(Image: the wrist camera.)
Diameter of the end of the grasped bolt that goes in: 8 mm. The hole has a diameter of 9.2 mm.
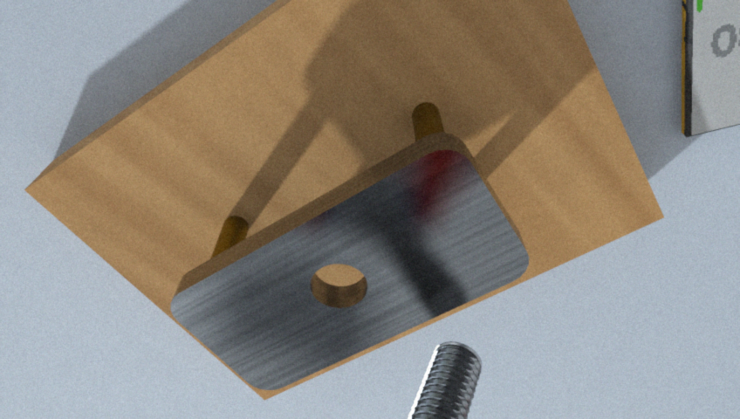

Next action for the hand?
Swing the grasped bolt's back end 22 degrees right, pivoting on its tip. Move the grasped bolt 18 mm left and 11 mm closer to the camera. Then push it straight in.
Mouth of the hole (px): (338, 286)
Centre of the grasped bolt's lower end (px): (458, 358)
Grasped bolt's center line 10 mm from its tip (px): (441, 407)
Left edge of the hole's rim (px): (310, 288)
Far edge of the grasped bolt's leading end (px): (458, 374)
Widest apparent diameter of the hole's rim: 58 px
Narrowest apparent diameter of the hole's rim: 44 px
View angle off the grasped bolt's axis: 49 degrees
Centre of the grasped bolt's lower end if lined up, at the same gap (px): (337, 313)
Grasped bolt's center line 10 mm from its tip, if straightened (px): (467, 411)
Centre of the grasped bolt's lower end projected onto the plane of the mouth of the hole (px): (453, 330)
